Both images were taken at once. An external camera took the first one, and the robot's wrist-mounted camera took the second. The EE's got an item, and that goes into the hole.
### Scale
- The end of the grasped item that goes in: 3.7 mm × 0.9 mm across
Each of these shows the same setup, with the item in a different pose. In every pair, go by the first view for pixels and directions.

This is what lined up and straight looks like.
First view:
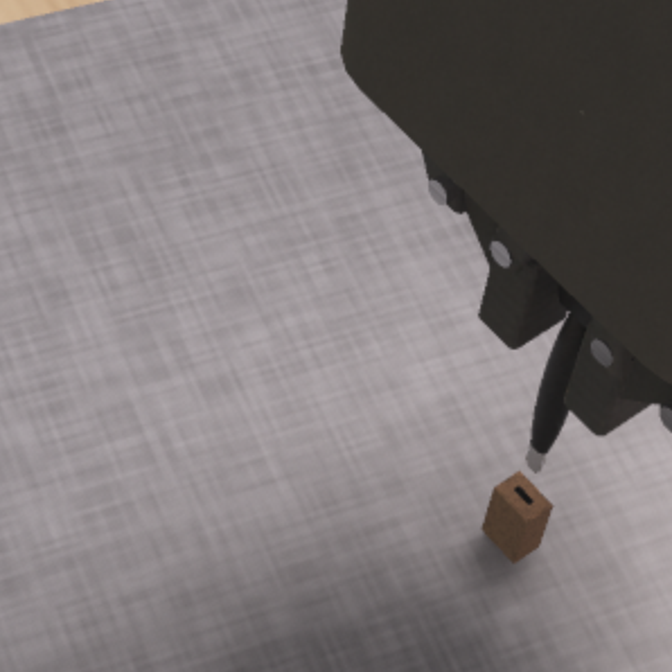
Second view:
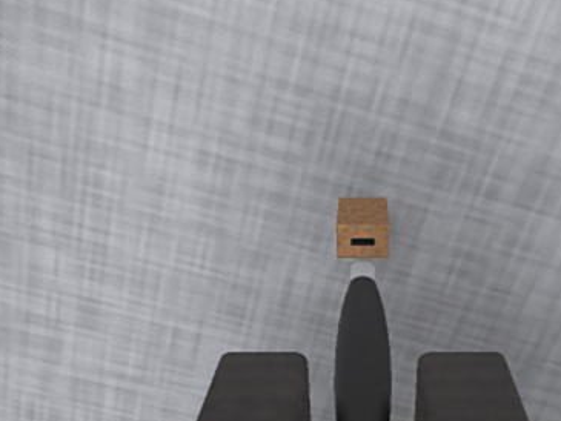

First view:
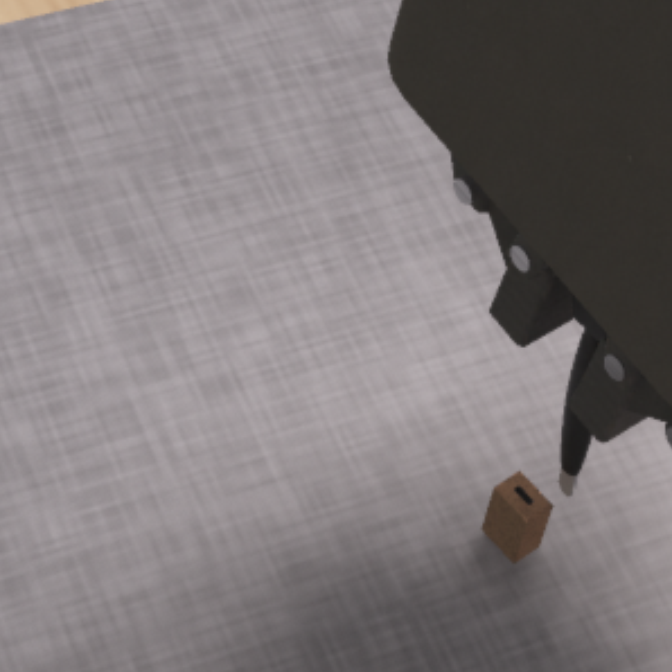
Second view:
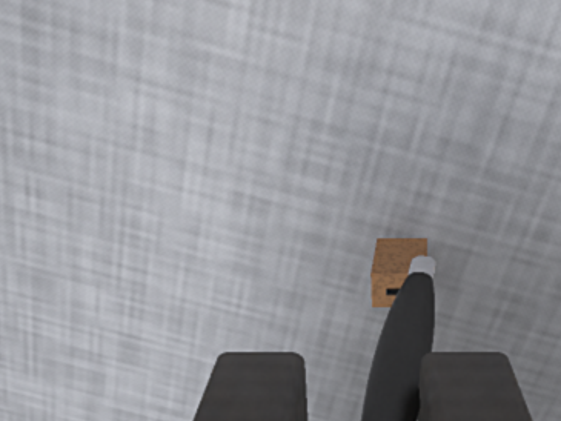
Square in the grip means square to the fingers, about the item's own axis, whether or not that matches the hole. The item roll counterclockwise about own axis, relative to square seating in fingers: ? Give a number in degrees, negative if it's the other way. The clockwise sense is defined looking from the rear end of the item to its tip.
0.2

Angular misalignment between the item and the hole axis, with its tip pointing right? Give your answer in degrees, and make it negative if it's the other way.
5.1

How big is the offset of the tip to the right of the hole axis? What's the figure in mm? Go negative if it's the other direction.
7

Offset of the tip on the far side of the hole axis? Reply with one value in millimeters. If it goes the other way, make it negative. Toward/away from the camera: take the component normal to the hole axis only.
3

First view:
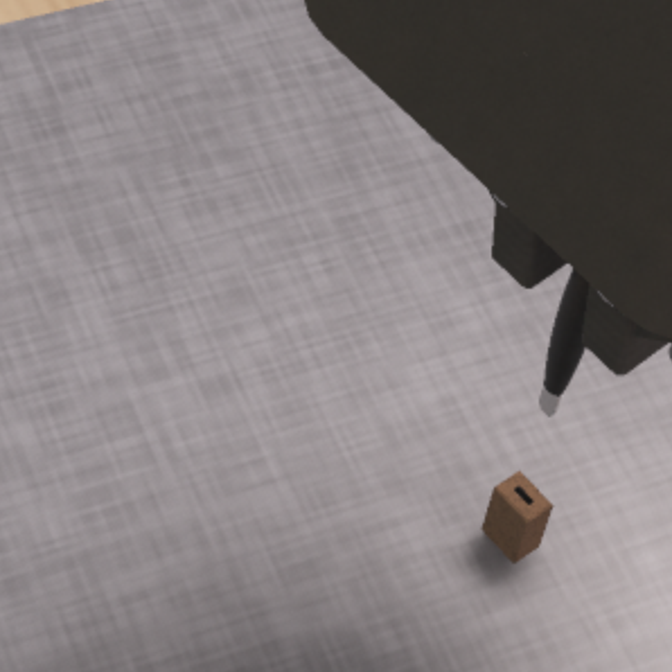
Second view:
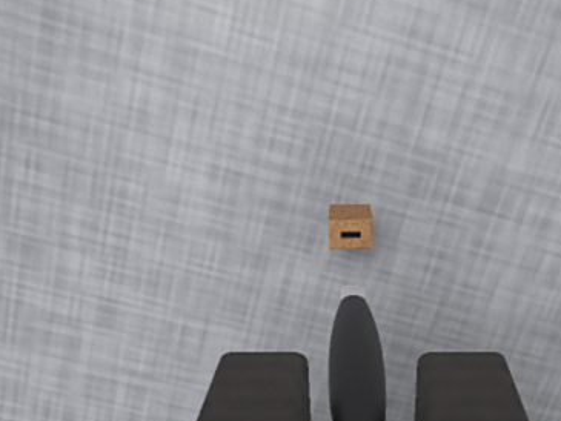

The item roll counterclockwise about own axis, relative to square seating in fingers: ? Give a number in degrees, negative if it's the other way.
0.1

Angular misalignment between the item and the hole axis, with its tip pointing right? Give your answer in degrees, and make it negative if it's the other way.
0.0

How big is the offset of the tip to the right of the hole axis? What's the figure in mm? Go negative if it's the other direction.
-1

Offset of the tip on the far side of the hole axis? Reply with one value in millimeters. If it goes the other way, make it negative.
-1

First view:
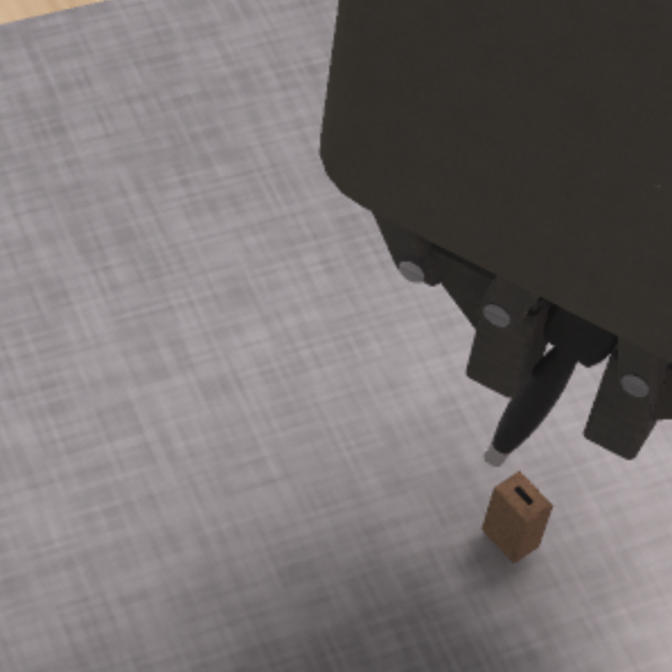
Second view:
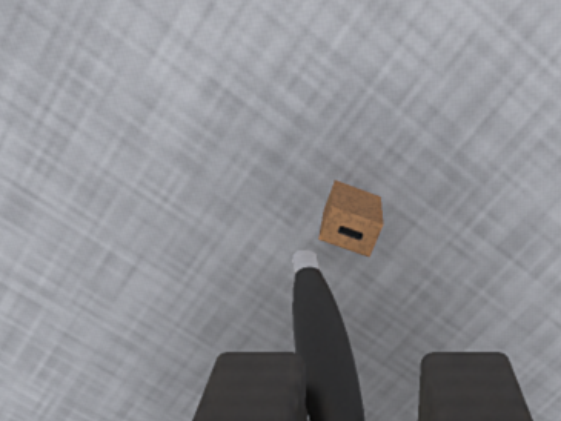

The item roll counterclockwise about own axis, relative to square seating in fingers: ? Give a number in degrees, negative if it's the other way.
-0.4

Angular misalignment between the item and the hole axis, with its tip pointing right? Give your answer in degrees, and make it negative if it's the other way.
-9.0

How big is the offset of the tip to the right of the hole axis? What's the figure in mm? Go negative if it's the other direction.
-7

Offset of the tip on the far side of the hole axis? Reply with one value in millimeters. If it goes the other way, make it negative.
1
